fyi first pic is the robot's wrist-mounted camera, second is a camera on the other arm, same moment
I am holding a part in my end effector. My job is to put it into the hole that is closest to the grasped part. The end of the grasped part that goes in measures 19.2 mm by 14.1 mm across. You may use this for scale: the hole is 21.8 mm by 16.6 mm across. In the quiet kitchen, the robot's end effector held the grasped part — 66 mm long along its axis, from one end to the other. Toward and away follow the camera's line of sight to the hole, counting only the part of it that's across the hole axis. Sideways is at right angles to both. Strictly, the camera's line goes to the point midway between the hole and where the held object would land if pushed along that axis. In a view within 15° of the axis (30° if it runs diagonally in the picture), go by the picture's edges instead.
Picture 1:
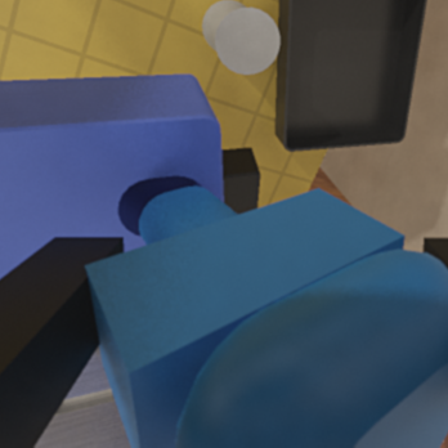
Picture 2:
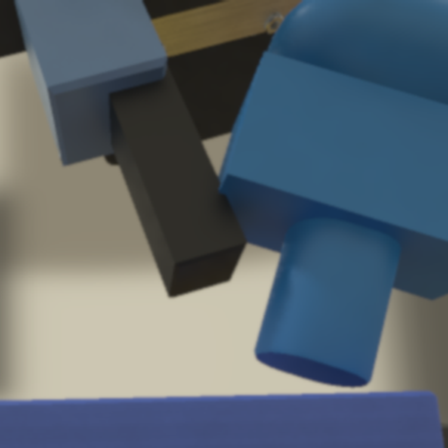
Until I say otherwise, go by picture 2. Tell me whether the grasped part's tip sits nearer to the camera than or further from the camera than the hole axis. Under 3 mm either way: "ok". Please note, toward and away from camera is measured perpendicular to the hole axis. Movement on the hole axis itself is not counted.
ok
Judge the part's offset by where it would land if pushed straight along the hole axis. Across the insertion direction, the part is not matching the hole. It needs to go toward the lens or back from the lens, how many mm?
Toward the lens, 1.3 mm.
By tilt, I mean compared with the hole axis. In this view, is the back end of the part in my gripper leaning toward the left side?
No
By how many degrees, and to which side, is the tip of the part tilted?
17° to the left
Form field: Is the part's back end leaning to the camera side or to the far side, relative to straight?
The back end leans 8° to the far side.
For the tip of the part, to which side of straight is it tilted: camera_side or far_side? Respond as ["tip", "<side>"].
["tip", "camera_side"]
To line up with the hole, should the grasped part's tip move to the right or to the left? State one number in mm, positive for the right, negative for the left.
-2.8
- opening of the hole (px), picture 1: (164, 207)
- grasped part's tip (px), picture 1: (178, 214)
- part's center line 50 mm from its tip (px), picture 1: (309, 355)
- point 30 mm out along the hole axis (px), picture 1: (167, 284)
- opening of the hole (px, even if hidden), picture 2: (293, 399)
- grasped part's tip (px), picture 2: (309, 370)
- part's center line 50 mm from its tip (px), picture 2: (372, 118)
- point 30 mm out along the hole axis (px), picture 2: (279, 230)
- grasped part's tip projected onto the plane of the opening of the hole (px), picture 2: (311, 399)
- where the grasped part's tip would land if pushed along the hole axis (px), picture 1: (177, 205)
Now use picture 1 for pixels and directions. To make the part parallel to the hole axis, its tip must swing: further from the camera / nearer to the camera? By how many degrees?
nearer, 1°
